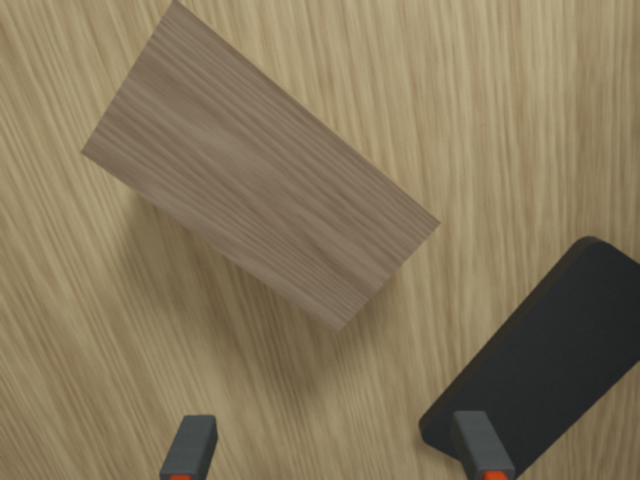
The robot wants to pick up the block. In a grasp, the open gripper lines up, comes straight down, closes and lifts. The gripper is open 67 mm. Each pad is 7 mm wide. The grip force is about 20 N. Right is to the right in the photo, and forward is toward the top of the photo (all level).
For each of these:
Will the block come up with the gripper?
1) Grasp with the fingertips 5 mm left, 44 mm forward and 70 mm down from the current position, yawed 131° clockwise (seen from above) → Yes.
